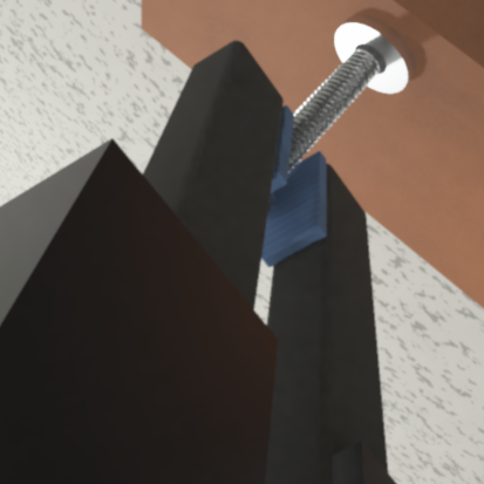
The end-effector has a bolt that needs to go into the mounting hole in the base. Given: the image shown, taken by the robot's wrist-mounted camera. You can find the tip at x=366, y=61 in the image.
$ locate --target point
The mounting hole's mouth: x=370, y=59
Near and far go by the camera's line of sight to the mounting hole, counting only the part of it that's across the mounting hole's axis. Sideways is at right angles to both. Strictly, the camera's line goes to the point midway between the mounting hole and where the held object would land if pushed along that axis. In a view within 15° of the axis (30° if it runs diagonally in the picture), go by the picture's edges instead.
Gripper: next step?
It's lined up and straight, so slide it straight in.
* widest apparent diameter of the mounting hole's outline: 39 px
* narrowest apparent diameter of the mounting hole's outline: 21 px
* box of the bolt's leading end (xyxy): [353, 48, 380, 74]
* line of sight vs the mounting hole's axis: 56°
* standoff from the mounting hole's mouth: 1 mm
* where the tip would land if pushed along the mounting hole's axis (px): x=369, y=58
